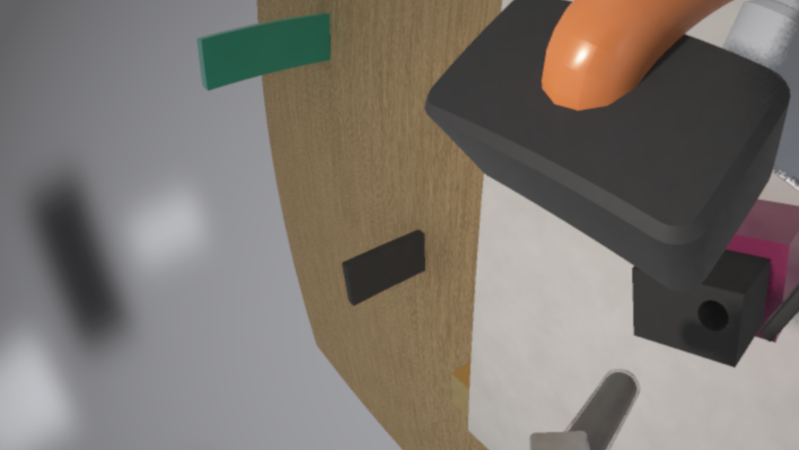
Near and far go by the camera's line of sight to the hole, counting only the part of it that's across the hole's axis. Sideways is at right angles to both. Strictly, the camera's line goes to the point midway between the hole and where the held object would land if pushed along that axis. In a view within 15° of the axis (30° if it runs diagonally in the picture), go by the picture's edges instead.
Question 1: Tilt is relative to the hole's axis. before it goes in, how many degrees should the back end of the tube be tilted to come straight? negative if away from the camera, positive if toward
-18.5°
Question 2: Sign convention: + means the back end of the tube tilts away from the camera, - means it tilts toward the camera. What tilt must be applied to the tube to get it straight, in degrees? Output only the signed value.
+18.5
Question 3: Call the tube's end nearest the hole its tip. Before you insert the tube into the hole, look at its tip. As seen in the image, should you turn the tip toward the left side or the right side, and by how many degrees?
The right side, 8.2 degrees
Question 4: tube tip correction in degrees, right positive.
8.2
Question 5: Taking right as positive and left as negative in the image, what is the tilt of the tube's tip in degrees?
-8.2°
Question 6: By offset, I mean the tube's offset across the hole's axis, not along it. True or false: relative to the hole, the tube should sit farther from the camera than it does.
False
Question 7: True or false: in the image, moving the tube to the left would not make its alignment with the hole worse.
False
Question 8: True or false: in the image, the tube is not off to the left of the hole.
False
